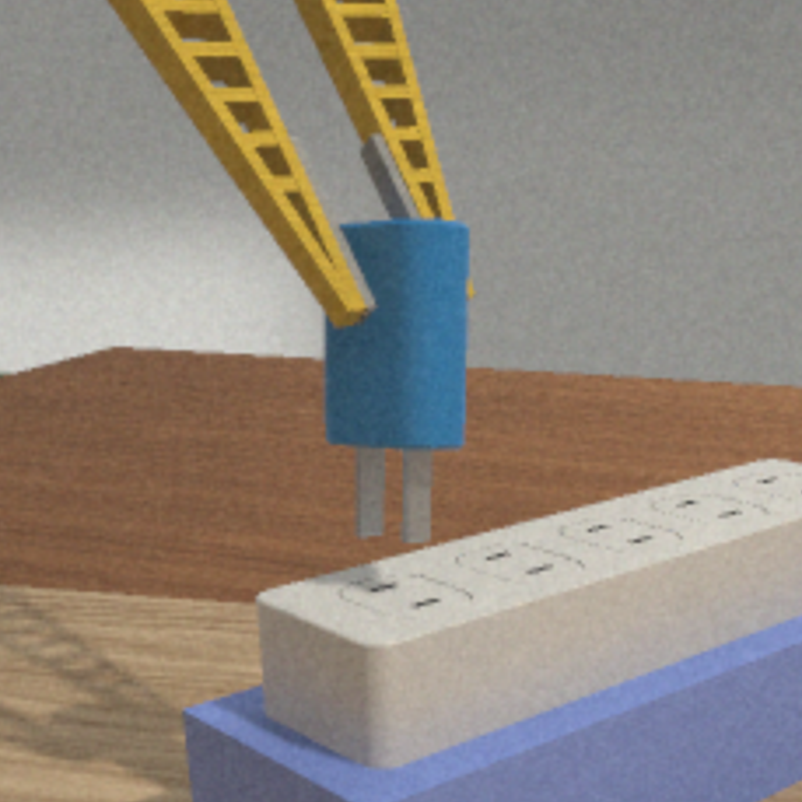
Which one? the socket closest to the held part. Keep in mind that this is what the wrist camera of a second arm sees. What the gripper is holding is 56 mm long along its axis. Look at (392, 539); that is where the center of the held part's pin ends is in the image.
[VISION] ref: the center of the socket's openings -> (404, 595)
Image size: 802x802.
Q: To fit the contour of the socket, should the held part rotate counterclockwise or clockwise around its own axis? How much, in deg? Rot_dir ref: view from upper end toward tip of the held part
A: clockwise, 6°
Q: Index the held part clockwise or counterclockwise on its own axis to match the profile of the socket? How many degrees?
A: clockwise, 6°
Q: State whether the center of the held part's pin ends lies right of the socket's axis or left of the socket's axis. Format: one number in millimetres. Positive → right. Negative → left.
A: -2.0
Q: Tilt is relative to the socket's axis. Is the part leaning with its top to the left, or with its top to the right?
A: Top to the right
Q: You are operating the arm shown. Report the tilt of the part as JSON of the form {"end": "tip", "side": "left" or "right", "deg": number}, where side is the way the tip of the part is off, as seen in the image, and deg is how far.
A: {"end": "tip", "side": "left", "deg": 2}
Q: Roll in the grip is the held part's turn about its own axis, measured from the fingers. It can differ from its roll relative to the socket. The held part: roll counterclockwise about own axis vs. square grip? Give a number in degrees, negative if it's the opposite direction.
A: 6
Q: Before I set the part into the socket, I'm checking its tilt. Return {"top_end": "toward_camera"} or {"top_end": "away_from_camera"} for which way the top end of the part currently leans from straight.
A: {"top_end": "away_from_camera"}
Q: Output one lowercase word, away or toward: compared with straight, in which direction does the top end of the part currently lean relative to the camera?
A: away
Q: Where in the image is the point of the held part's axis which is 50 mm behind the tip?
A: (395, 260)
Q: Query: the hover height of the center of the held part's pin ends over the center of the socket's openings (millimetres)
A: 10.4 mm
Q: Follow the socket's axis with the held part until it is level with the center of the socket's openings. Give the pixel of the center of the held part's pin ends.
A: (394, 591)
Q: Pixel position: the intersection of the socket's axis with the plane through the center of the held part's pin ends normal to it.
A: (403, 542)
